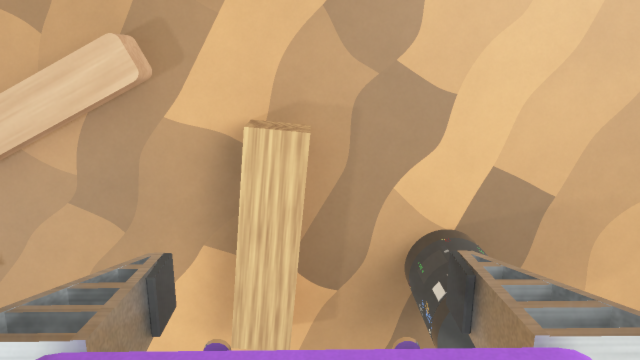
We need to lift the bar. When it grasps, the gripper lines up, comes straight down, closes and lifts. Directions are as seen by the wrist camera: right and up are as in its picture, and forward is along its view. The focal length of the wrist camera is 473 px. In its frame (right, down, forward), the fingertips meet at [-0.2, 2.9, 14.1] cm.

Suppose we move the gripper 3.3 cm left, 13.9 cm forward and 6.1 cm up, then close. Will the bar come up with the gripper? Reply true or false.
true

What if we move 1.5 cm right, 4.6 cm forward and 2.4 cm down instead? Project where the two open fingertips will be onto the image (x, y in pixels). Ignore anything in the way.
[247, 317] and [452, 315]

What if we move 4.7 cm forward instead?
[211, 254] and [415, 253]

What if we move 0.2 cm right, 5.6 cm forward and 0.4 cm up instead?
[222, 242] and [417, 241]
